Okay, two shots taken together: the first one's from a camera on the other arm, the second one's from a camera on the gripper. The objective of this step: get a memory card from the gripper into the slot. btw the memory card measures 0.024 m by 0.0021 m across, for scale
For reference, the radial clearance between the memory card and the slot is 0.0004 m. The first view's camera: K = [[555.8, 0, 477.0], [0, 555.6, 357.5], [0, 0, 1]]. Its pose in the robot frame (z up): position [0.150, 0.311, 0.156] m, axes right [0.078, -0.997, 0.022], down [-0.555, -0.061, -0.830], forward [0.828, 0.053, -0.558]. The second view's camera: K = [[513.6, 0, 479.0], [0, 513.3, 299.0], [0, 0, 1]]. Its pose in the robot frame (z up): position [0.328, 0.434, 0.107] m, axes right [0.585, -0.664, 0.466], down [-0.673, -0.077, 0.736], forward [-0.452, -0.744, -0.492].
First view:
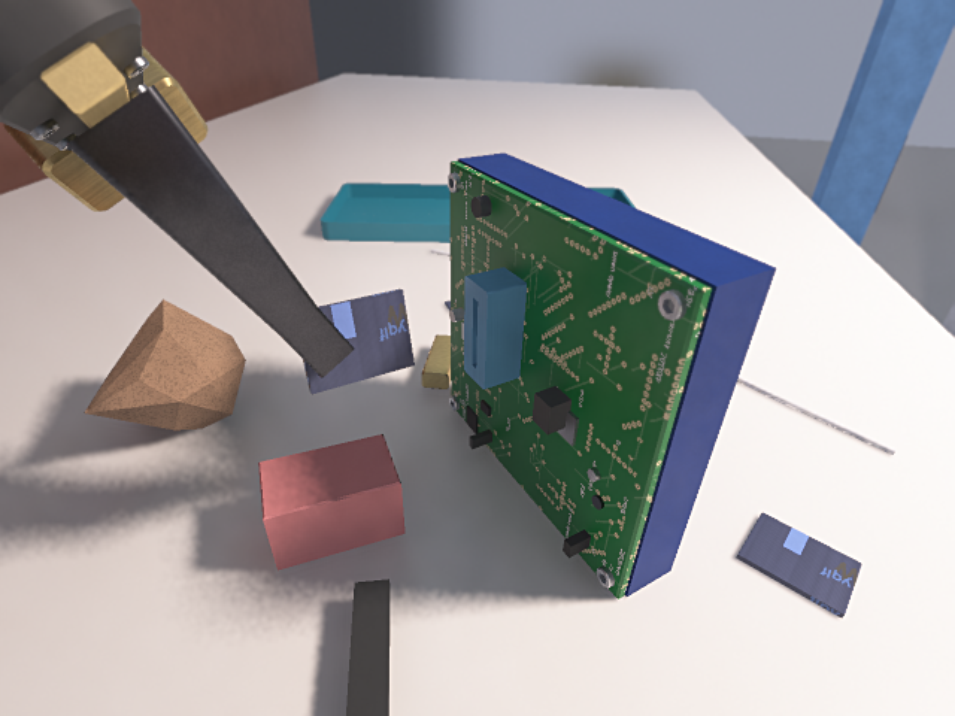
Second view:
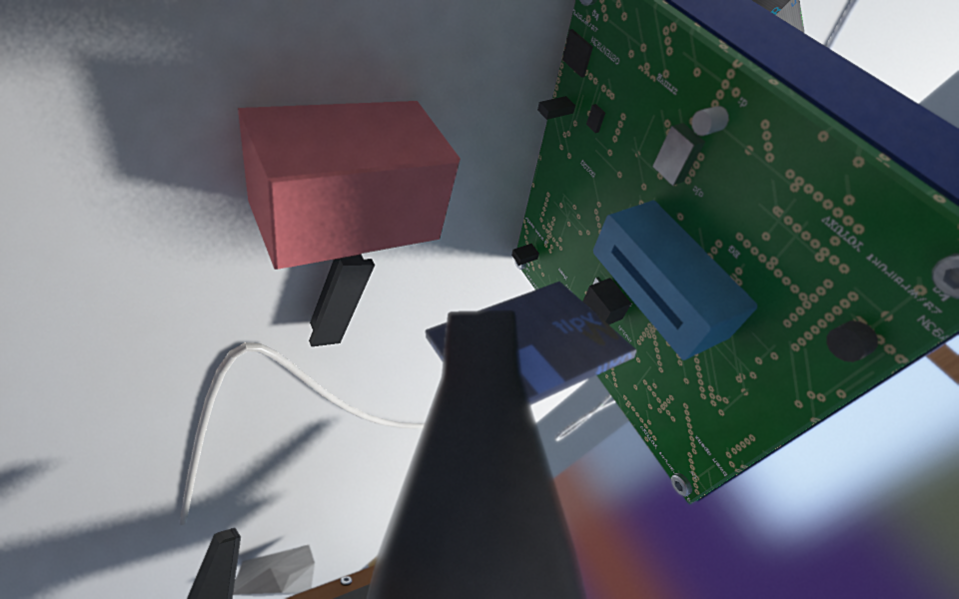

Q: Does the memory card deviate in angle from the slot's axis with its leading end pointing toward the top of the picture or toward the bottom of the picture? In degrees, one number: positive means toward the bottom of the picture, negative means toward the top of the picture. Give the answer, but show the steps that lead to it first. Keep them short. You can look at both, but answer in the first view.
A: Leading end at (408, 327)
10 mm back along its center line: (376, 335)
If it were straight, that would be at (377, 336)
The difference has a component of 0.5 px toward the top of the picture
At about 3.4 px/mm, that's 0.5 / 3.4 = 0.1 mm
Its rear end leans asin(0.1 / 10) = 1° that way, so its leading end points toward the bottom of the picture
Final answer: 1
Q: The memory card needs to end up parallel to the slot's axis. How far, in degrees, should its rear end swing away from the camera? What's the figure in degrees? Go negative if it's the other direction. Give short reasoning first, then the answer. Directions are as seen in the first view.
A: If it were straight, the memory card would be seen about 71° from end-on
It's seen about 71° from end-on
Its rear end leans 71 - 71 = 0°
Final answer: 0
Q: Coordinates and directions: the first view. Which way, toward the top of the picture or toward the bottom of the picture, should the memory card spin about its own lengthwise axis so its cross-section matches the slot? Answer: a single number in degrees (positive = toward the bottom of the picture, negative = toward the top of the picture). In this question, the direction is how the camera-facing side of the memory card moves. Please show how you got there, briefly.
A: Across its leading end, its midline runs from (402, 289) to (413, 364)
Matched to the slot, that would run from (406, 292) to (409, 360)
So it's rolled about 15° toward the top of the picture
Final answer: 15
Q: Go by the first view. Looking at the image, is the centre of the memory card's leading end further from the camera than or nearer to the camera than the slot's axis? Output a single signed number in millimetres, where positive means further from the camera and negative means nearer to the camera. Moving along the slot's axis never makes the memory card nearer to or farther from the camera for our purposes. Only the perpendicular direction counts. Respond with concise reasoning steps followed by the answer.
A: The first view: leading end at (408, 327), slot at (474, 334)
The second view: leading end at (595, 316), slot at (644, 285)
Let g be the gap along the axis, d the offset away from the first view's camera, and s the offset downward in the first view
s ≈ -7.5 mm
In the first view it looks 18.8 mm out along the axis: 0.9 g + 0.44 d + 0.01 s = 18.8
In the second view it looks 2.0 mm across the axis (down is positive): -0.87 d - 0.5 s = 2.0
Solving: g = 20.0 mm, d = 2.0 mm
Final answer: 2.0
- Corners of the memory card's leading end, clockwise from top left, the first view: (400, 288), (403, 289), (415, 365), (412, 363)
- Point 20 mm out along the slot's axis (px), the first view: (417, 351)
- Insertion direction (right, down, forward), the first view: [0.86, -0.27, 0.43]
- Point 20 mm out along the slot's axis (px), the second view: (573, 314)
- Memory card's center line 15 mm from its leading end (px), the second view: (532, 341)
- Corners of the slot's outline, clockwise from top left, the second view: (614, 244), (683, 322), (677, 330), (610, 252)
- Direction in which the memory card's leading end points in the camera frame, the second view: [0.88, -0.31, 0.37]
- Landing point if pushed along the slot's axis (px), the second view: (669, 285)
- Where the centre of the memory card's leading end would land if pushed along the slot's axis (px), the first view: (465, 312)
